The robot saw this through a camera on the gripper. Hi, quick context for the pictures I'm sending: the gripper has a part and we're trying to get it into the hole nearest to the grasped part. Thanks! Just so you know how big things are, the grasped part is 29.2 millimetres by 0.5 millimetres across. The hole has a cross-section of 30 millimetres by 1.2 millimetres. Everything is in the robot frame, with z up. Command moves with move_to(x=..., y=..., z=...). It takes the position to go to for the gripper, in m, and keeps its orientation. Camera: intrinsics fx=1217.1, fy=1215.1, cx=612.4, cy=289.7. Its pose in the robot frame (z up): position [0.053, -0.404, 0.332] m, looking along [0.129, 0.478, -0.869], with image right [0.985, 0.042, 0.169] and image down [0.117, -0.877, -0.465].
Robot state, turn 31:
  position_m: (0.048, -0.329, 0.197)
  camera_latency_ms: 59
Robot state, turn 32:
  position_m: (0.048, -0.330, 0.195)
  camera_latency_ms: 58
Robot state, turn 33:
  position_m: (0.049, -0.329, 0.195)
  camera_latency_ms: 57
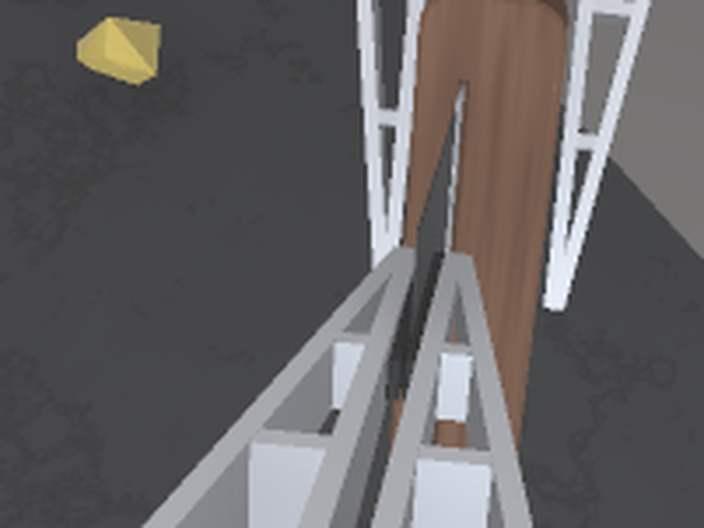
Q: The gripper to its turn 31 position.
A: move_to(x=0.048, y=-0.329, z=0.197)

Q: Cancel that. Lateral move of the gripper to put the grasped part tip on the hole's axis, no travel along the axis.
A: move_to(x=0.049, y=-0.329, z=0.195)
